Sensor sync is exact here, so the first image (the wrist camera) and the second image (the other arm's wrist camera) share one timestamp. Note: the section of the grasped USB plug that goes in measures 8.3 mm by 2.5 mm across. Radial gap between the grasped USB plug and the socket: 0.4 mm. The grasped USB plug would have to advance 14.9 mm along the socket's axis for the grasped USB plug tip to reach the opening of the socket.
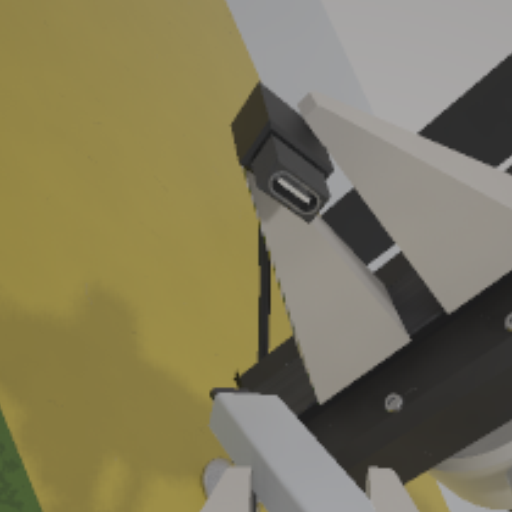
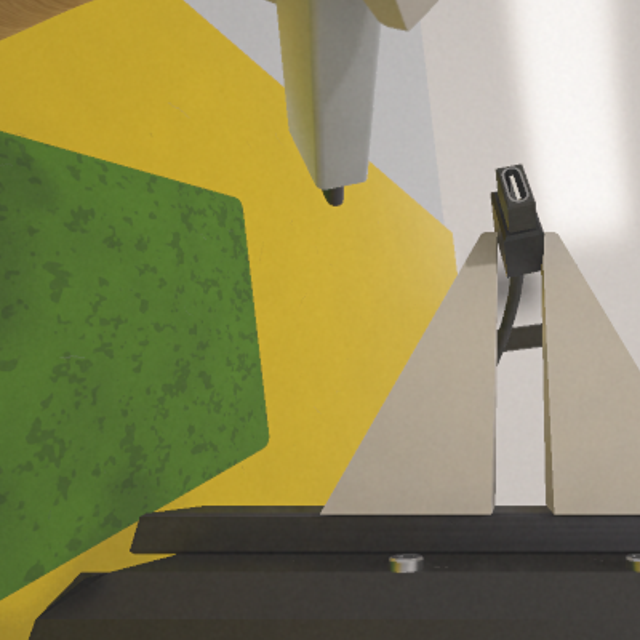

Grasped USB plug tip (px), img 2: (328, 187)

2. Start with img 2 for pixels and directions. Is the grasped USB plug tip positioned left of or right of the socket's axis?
Left

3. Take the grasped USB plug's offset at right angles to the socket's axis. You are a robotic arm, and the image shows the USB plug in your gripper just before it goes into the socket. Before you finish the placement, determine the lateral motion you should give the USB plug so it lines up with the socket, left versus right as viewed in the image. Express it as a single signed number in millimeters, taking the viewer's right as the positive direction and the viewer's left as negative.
+32 mm
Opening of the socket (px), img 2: (515, 184)
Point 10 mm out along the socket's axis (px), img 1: (304, 226)
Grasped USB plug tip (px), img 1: (229, 393)

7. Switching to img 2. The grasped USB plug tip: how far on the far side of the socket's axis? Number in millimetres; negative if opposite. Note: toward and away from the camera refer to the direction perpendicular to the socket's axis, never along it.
-5

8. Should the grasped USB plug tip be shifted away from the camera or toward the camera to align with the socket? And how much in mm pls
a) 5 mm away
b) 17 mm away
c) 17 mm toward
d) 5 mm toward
a

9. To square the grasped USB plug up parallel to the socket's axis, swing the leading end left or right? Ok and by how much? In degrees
Right, 20°

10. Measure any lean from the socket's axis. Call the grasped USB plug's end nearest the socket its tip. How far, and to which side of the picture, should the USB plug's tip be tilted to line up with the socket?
20° to the right
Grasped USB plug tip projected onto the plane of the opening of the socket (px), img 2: (358, 242)
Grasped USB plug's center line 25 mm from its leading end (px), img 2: (327, 44)

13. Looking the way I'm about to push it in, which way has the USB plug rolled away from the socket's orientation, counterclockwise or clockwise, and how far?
Counterclockwise, 19°.

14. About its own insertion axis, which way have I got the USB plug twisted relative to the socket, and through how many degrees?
Counterclockwise, through 19 degrees.
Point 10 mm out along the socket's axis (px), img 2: (513, 146)
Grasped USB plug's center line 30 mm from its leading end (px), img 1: (296, 478)
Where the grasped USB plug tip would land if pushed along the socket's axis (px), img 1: (222, 342)
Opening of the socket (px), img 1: (294, 193)
